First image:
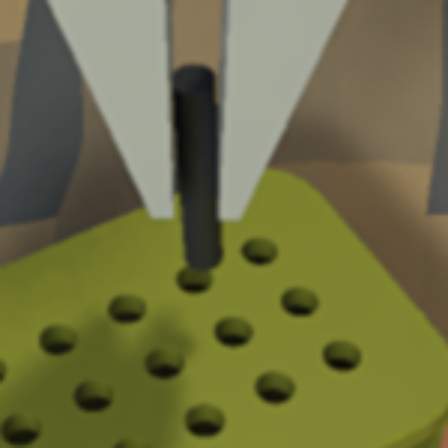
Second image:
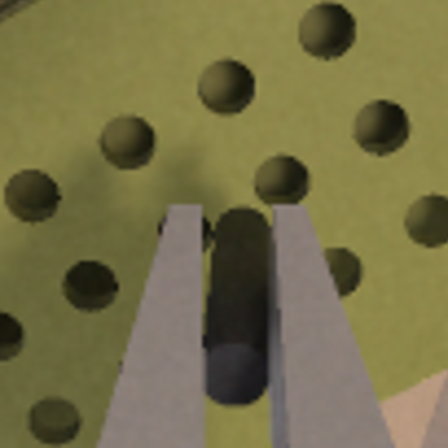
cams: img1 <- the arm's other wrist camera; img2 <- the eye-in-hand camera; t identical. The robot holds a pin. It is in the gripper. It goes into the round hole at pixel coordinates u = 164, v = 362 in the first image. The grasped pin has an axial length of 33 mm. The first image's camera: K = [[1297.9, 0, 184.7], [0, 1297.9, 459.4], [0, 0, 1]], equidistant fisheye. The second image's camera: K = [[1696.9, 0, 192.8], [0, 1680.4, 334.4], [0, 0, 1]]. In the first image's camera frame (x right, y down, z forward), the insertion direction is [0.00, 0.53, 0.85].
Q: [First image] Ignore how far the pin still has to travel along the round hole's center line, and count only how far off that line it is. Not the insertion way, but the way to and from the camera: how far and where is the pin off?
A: 5.7 mm too far from the camera
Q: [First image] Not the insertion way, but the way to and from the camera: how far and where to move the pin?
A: 5.7 mm closer to the camera
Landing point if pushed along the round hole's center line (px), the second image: (238, 182)
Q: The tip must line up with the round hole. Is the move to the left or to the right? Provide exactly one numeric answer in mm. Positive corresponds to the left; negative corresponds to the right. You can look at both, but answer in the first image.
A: 5.6
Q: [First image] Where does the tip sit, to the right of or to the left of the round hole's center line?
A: Right
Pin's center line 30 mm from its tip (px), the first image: (194, 98)
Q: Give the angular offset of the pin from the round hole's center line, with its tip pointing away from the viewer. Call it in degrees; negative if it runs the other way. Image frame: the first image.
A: 1.1
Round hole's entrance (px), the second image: (184, 234)
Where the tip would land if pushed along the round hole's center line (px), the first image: (202, 331)
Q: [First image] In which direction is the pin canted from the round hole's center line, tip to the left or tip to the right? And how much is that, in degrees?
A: Right, 2.6°
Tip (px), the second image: (242, 233)
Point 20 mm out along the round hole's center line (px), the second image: (183, 300)
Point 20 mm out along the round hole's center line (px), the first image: (162, 274)
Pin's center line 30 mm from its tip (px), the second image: (235, 359)
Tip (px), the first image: (203, 256)
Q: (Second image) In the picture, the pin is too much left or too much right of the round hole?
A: Too much right
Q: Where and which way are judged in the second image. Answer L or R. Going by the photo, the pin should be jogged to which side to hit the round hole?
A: L
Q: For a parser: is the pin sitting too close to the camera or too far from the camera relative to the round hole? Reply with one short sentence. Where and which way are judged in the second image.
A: It is too close to the camera.
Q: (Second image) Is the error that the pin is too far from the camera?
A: No
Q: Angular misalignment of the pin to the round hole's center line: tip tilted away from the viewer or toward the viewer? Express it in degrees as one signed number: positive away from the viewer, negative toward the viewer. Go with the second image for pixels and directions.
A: -1.1
